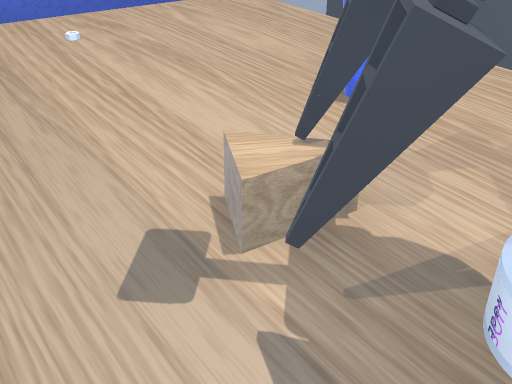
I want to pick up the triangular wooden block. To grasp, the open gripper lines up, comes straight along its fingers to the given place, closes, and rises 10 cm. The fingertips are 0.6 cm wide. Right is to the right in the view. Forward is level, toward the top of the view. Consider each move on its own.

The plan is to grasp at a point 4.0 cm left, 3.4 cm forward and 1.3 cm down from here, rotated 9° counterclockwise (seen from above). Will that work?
No.

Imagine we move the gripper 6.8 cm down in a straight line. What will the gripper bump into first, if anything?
The triangular wooden block

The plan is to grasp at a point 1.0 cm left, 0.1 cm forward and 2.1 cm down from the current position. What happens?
A finger hits the triangular wooden block on the way in.

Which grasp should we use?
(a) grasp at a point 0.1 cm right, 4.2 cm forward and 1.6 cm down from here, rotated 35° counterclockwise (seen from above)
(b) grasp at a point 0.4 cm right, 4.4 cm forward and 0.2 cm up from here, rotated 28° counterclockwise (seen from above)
(a)

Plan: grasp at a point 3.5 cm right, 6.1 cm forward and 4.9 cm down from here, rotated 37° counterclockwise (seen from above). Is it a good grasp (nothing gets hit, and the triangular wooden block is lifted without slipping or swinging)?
No.

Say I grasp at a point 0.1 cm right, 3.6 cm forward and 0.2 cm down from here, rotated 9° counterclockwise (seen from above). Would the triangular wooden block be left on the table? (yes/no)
yes

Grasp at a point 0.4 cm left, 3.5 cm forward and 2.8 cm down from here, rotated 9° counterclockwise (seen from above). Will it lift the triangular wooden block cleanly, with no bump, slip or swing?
Yes.

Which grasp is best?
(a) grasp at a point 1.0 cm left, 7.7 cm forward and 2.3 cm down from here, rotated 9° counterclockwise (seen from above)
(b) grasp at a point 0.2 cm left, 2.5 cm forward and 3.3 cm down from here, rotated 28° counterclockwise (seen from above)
(b)
